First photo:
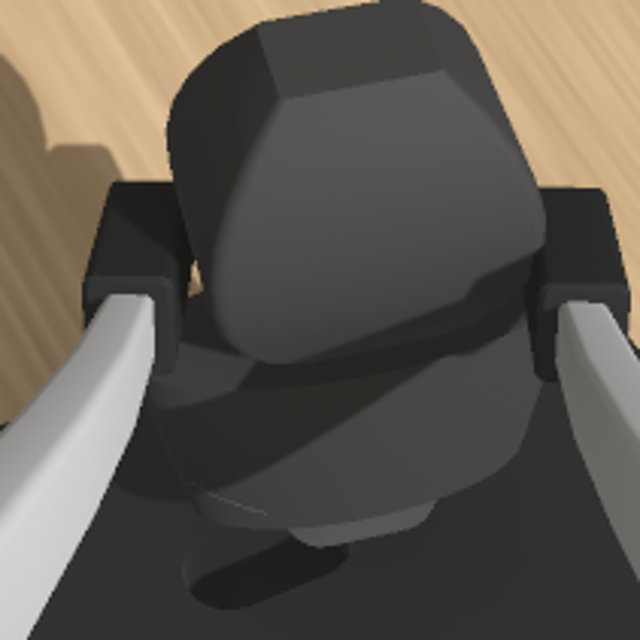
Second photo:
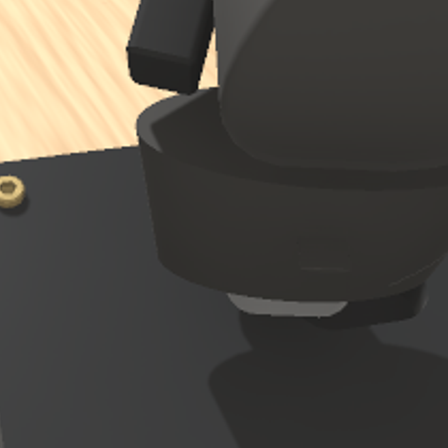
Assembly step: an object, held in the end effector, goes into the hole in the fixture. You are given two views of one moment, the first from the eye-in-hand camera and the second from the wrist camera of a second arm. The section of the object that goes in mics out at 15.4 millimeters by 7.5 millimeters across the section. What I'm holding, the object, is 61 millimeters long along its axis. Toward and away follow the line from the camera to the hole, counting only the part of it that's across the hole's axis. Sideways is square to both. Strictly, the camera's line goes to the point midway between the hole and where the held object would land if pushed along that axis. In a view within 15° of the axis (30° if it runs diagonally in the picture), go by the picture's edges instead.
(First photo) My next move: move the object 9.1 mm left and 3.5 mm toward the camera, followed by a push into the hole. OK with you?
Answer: Not yet. Turn the object 12° counterclockwise, as seen from its back end. Then make that move, and guide it straight in.
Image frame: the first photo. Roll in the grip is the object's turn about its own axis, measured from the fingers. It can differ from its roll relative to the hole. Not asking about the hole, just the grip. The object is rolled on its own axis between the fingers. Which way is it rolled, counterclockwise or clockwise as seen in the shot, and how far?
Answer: Counterclockwise, 15°
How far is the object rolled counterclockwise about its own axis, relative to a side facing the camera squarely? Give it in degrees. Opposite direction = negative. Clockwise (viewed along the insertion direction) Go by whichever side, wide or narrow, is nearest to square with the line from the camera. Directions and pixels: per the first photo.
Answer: 13
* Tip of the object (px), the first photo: [359, 508]
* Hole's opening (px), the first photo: [268, 553]
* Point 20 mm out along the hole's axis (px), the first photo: [261, 425]
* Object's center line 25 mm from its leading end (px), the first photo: [355, 346]
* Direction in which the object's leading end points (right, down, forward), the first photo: [0.02, 0.71, 0.71]
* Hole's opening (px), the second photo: [359, 292]
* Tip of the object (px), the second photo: [285, 290]
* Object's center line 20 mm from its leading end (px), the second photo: [315, 191]
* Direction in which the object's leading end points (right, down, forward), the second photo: [-0.05, 0.67, 0.74]
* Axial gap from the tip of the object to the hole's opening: 2.1 mm
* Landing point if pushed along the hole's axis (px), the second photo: [283, 299]
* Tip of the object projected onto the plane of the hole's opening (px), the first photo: [359, 521]
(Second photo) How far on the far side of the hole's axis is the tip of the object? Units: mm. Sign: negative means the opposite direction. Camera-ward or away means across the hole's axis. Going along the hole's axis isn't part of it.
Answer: -4.7
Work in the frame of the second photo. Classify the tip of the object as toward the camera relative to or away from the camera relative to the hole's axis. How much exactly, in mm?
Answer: 4.7 mm toward
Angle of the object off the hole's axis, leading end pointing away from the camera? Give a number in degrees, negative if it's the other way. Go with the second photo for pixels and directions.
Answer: -1
